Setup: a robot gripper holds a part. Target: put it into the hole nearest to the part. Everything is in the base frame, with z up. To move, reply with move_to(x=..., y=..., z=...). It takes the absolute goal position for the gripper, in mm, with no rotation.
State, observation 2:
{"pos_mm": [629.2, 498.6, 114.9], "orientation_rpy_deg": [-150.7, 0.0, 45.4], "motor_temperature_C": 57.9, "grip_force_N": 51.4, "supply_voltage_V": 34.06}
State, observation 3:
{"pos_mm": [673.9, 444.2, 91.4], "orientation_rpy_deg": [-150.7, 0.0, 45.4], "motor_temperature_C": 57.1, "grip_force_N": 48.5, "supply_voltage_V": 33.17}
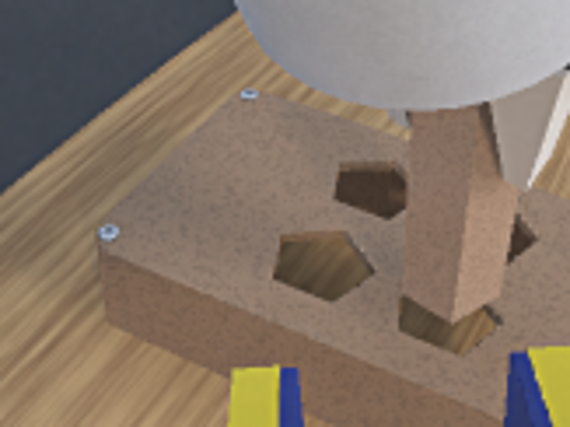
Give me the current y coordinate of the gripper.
444.2

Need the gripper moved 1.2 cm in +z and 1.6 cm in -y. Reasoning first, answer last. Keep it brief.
Now at [673.9, 444.2, 91.4]
Move by [0.0, -16.0, 12.0]
x: 673.9 + 0.0 = 673.9
y: 444.2 - 16.0 = 428.2
z: 91.4 + 12.0 = 103.4
Final answer: move_to(x=673.9, y=428.2, z=103.4)

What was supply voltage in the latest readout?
33.17 V

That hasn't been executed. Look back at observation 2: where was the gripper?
[629.2, 498.6, 114.9]
